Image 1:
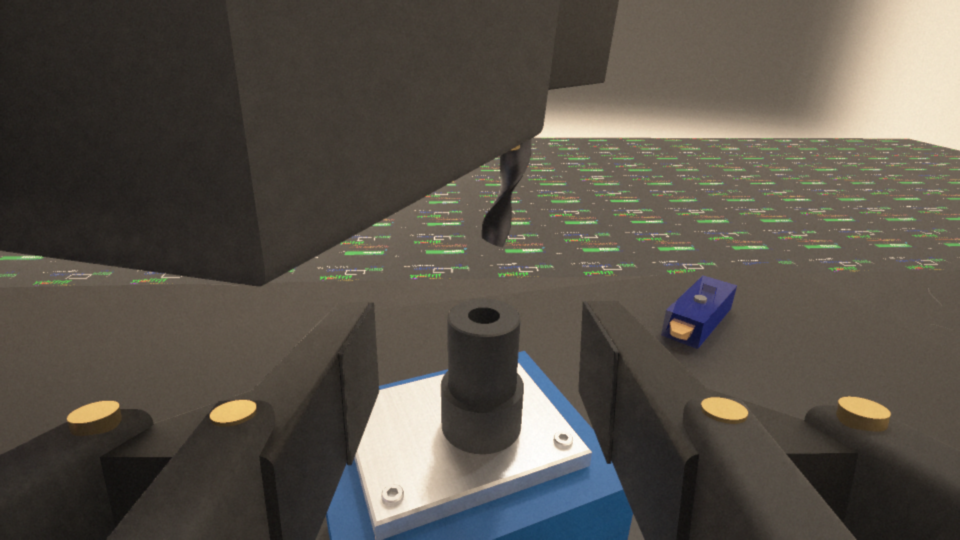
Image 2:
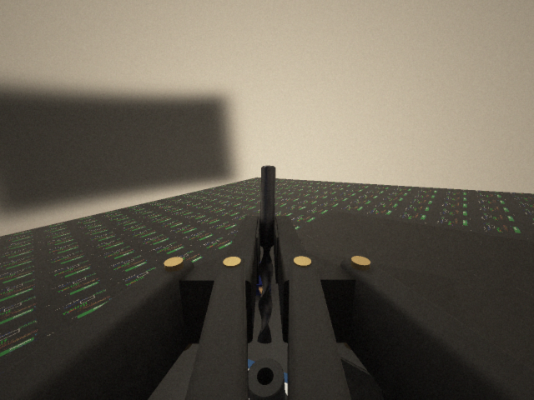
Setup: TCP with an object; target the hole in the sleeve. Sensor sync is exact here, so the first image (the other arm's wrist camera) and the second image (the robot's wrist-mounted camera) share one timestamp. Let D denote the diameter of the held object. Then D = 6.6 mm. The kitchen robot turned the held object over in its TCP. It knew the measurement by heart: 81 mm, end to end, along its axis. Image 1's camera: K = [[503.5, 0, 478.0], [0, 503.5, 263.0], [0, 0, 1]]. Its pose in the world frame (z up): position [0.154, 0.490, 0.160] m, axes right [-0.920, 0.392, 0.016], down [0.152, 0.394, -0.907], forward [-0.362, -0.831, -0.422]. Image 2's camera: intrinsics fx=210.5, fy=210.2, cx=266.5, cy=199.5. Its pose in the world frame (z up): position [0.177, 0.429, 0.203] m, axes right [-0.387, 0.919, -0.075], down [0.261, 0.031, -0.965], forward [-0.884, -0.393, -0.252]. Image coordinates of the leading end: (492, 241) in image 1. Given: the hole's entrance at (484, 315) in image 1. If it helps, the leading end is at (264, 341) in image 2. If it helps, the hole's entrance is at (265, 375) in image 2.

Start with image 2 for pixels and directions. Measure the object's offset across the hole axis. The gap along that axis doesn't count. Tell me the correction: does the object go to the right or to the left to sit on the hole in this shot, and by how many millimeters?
To the left, 1.2 millimeters

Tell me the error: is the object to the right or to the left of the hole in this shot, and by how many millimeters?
To the right, 1.2 millimeters

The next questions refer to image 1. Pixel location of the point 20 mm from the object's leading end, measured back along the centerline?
(515, 156)

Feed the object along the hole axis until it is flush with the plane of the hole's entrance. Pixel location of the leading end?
(489, 315)

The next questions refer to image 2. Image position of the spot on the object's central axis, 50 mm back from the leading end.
(266, 233)

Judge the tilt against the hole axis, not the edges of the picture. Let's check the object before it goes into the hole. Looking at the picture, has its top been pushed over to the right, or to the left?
Right

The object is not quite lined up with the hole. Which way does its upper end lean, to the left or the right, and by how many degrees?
To the right, 7.0°

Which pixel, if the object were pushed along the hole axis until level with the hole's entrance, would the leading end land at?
(267, 373)

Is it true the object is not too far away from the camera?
No

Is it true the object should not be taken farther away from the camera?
Yes

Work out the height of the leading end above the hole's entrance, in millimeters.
19.8 mm

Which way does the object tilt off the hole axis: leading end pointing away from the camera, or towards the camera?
towards

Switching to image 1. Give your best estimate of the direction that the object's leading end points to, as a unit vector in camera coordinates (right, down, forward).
[-0.24, 0.92, 0.32]

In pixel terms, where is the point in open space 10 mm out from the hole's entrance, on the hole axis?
(484, 279)

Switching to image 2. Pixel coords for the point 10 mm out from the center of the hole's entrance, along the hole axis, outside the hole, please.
(263, 359)

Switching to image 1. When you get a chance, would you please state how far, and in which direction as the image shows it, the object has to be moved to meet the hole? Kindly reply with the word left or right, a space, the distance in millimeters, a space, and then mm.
left 1.5 mm

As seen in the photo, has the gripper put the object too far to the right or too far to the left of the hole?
It has put it too far to the right.
